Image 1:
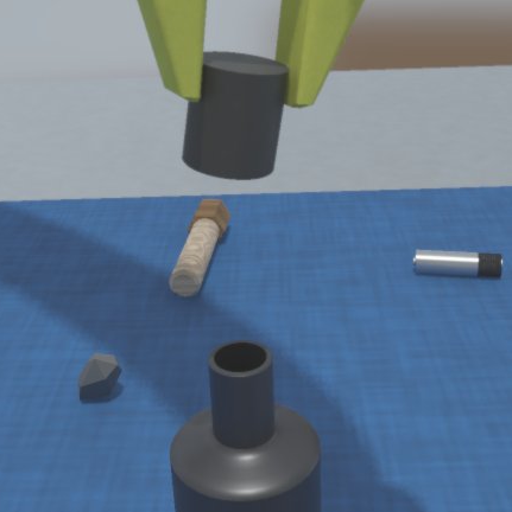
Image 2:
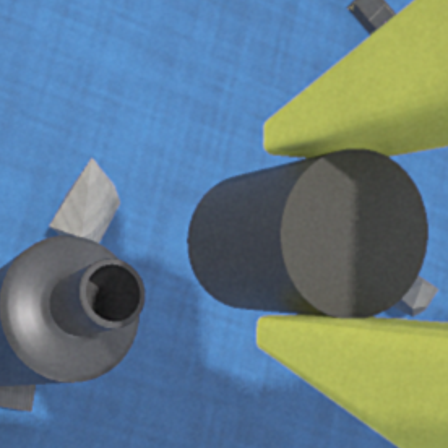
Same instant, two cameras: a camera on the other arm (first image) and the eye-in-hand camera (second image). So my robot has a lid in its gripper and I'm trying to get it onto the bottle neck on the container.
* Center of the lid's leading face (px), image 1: (227, 164)
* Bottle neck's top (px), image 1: (240, 357)
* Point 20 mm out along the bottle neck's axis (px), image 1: (235, 271)
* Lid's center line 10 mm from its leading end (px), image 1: (234, 113)
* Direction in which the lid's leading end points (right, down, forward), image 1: [-0.14, 0.93, 0.35]
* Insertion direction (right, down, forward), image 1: [0.04, 0.92, 0.38]
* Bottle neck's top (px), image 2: (113, 292)
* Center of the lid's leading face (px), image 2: (247, 242)
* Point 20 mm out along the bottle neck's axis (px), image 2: (163, 274)
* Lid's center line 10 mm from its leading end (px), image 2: (297, 238)
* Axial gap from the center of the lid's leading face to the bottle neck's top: 42.8 mm
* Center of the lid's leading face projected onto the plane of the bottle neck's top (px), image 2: (114, 290)
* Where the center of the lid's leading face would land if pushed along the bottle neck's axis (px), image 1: (238, 356)
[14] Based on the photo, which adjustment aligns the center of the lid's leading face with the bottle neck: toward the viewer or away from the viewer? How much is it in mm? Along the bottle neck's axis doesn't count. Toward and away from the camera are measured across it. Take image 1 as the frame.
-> 0.1 mm toward
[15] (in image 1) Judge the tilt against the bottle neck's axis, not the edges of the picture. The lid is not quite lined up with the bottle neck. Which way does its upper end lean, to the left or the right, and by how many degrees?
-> To the right, 10°
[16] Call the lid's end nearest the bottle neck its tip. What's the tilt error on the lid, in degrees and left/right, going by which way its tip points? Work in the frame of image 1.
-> 10° left
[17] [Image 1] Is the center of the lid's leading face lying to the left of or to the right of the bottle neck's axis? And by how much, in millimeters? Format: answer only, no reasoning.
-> 0.4 mm left
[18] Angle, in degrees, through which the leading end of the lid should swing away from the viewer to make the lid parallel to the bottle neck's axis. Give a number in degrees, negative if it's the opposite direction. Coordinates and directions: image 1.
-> 1
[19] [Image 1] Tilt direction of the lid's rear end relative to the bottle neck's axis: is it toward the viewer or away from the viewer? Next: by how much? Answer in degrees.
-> 1 degree away
